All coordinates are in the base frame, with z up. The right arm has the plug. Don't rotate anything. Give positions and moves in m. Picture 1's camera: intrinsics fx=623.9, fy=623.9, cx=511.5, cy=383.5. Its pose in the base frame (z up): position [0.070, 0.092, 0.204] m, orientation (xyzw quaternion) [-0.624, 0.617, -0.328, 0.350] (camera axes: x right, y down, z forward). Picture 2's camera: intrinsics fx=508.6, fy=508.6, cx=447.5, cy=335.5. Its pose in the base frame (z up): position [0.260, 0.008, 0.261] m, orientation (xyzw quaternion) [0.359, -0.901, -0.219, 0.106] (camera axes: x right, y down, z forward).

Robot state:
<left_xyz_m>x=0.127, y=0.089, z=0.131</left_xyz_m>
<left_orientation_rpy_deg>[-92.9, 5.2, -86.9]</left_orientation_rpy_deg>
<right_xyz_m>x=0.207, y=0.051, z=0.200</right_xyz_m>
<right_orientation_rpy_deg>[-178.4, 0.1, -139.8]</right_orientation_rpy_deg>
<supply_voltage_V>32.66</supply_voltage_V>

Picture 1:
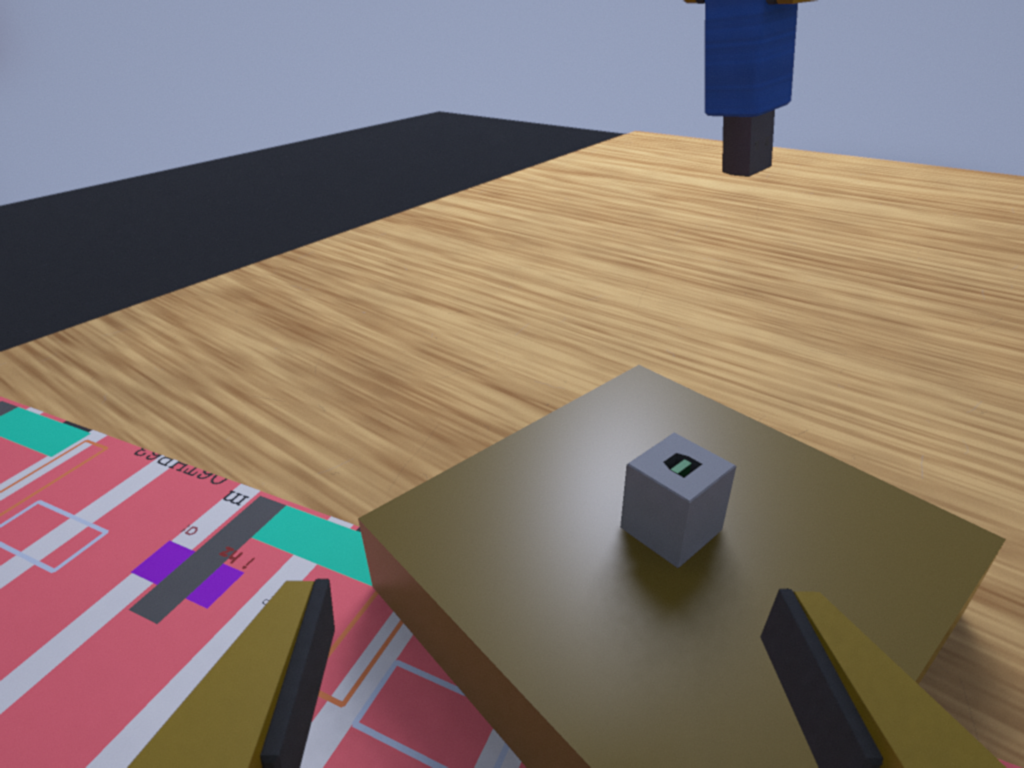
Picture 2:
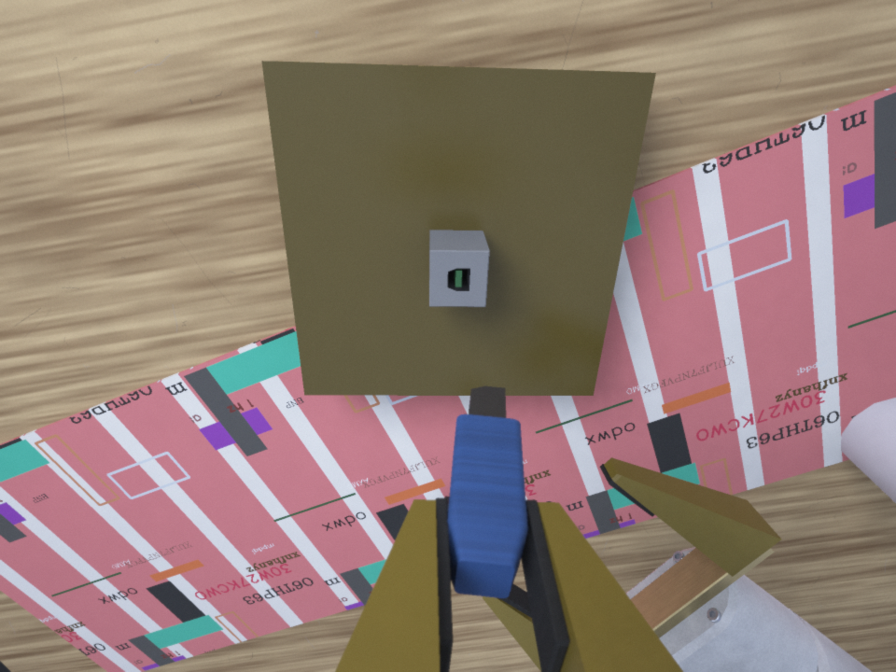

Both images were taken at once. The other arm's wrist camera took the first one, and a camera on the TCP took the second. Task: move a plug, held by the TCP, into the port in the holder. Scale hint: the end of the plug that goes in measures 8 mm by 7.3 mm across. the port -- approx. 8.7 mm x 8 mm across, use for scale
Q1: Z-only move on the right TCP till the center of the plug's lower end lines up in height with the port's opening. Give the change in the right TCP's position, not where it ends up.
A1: x=0.000, y=0.000, z=-0.079
